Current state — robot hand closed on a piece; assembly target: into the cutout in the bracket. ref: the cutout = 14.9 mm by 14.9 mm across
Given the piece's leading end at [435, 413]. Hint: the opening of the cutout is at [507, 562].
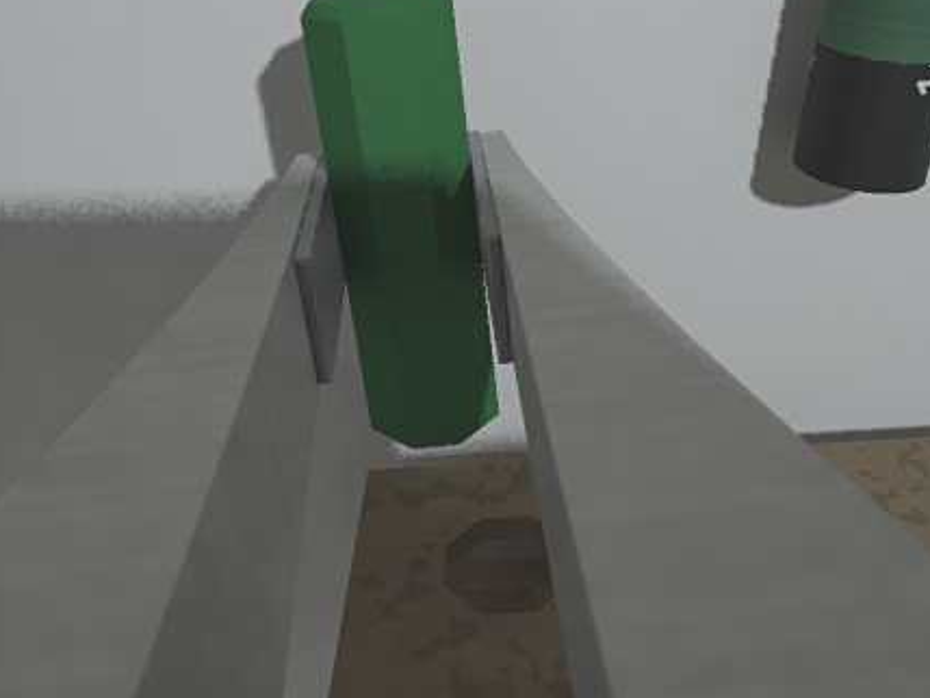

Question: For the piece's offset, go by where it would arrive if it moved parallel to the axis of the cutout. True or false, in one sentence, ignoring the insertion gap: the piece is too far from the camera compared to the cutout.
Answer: True, it is too far from the camera.
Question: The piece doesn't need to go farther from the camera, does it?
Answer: No, it doesn't.
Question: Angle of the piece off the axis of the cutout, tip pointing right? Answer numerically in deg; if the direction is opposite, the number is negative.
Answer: 0
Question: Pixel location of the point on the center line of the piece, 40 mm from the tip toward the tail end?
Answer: [388, 80]
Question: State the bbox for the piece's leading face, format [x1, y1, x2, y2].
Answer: [382, 381, 489, 448]
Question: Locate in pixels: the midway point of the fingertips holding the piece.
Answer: [406, 191]
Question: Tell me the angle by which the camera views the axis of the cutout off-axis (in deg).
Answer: 46°
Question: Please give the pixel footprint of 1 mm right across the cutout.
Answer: 8.6
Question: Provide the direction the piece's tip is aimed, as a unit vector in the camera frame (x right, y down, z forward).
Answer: [0.13, 0.92, 0.37]
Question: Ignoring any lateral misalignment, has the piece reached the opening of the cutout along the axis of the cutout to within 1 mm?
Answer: No
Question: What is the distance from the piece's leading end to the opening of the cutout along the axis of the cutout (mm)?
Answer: 18 mm
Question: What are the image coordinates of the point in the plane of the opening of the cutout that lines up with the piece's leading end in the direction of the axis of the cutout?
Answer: [453, 536]
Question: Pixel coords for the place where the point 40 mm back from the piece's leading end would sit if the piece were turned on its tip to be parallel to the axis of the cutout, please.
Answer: [388, 80]
